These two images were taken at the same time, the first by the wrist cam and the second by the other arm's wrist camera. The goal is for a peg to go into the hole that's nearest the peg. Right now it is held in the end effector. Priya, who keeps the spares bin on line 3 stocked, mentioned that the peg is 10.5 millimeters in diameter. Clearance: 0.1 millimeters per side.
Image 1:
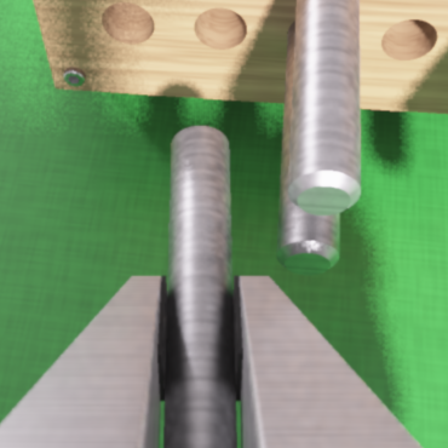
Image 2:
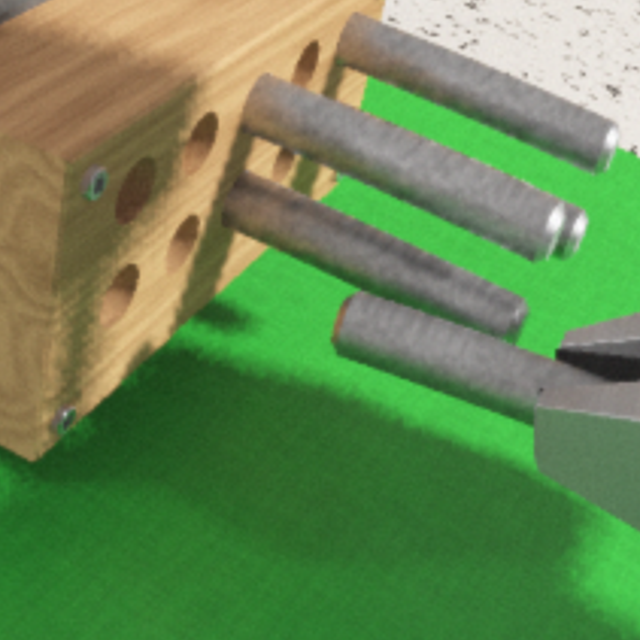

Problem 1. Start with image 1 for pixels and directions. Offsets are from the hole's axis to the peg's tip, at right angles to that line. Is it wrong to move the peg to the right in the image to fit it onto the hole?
No
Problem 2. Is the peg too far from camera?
No
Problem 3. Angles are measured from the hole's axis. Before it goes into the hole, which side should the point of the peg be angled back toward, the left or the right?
It should be angled back toward the right.
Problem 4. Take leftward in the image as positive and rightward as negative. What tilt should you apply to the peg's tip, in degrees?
-5°
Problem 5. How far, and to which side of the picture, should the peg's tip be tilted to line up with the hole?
5° to the right
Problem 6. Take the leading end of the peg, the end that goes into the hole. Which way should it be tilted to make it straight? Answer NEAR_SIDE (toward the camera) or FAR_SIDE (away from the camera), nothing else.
NEAR_SIDE
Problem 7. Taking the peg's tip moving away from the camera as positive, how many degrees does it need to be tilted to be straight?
-5°
